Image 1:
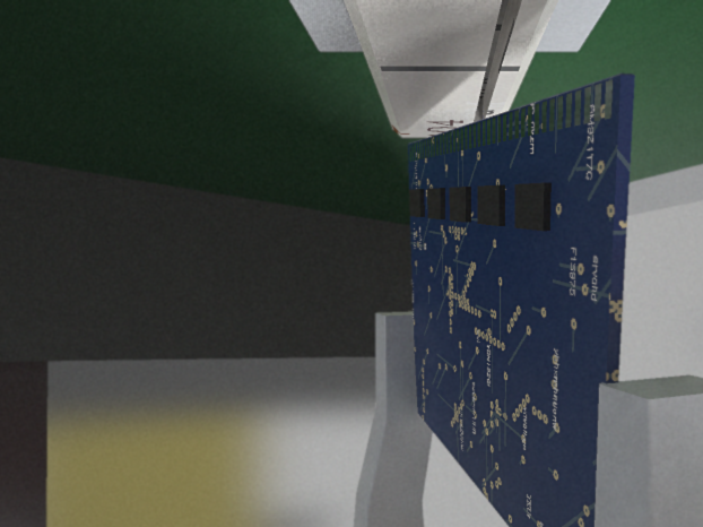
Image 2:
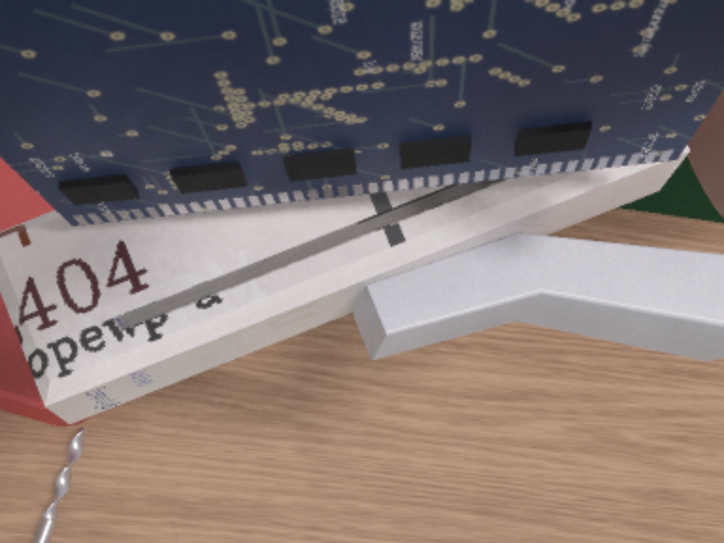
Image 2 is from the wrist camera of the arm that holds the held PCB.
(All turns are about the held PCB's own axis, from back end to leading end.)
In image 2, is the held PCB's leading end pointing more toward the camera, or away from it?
Away

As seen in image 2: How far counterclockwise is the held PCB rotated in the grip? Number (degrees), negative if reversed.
4.2

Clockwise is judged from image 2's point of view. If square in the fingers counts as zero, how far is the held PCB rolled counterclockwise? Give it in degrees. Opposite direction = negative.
4.2

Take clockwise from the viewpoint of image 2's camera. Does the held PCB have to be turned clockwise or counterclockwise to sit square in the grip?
Clockwise
